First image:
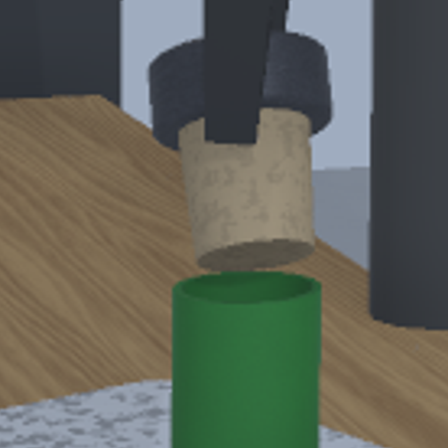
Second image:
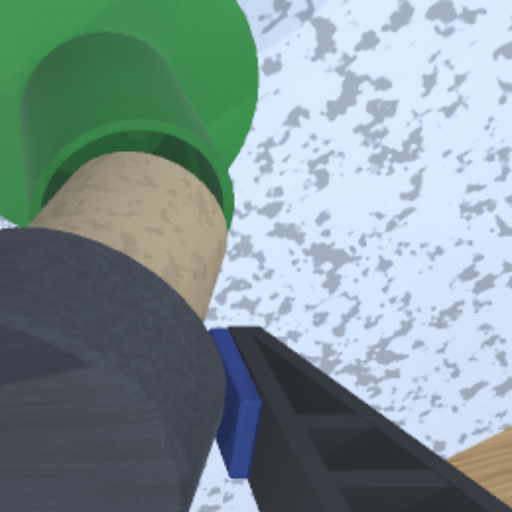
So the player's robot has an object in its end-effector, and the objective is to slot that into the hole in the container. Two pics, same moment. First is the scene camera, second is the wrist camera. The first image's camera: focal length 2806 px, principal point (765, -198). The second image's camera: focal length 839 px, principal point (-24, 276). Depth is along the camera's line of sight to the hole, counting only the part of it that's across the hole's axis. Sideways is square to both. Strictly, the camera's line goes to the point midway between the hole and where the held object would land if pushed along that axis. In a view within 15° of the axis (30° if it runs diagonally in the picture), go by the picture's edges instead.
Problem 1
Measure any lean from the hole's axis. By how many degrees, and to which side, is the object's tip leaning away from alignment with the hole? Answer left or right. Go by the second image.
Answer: 27 degrees, right
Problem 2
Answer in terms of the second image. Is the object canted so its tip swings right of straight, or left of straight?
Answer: Right
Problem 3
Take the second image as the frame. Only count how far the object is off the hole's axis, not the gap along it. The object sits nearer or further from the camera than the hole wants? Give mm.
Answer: Nearer, 1.5 mm.
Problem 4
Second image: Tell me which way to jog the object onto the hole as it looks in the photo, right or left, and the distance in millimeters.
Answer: Left, 0.9 millimeters
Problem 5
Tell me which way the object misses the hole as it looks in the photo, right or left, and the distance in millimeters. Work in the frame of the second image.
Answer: Right, 0.9 millimeters
